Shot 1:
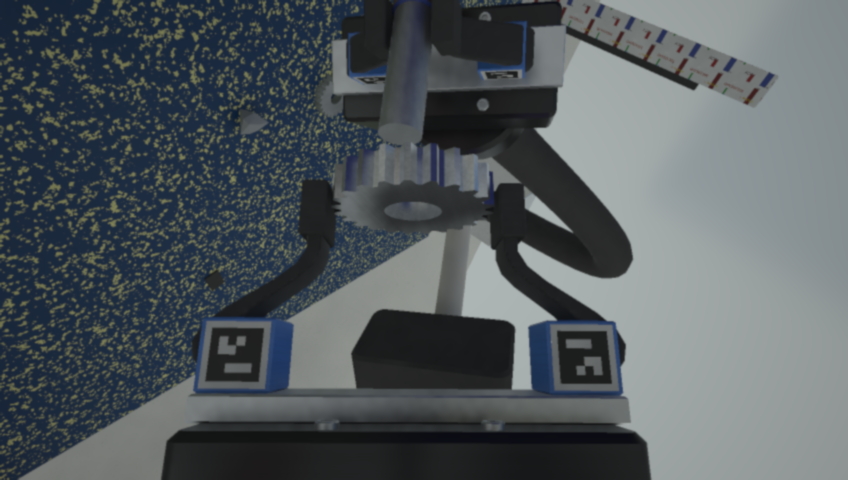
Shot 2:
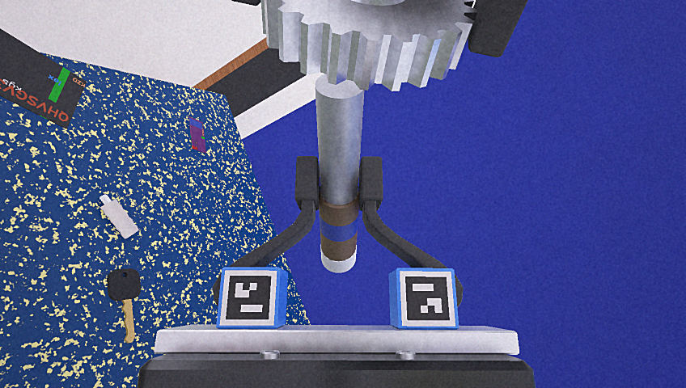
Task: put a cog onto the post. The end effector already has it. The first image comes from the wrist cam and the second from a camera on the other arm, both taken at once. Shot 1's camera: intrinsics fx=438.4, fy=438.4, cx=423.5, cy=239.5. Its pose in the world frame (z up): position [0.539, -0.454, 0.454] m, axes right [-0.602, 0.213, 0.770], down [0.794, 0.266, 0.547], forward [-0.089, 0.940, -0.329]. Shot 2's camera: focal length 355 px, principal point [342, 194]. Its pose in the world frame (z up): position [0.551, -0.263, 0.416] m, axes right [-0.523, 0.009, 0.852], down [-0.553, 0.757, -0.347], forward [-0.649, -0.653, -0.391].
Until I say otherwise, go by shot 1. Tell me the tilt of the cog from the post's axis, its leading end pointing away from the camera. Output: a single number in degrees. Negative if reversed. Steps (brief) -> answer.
If it were straight, the cog would be seen about 67° from end-on
It's seen about 67° from end-on
Its back end leans 67 - 67 = 0°
Answer: 0
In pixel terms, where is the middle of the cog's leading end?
[413, 179]
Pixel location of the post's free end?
[400, 134]
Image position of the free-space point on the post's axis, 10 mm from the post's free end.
[396, 166]
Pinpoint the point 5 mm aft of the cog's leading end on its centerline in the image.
[413, 196]
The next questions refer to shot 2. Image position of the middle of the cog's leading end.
[363, 34]
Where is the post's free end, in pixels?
[339, 84]
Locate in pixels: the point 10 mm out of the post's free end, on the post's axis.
[340, 46]
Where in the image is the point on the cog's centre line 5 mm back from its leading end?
[366, 11]
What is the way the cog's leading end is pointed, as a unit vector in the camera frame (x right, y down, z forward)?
[-0.10, 0.64, 0.76]
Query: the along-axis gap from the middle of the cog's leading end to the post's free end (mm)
13.5 mm
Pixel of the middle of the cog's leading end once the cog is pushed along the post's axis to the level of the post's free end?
[360, 87]
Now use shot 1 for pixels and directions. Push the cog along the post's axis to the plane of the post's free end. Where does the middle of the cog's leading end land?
[418, 136]
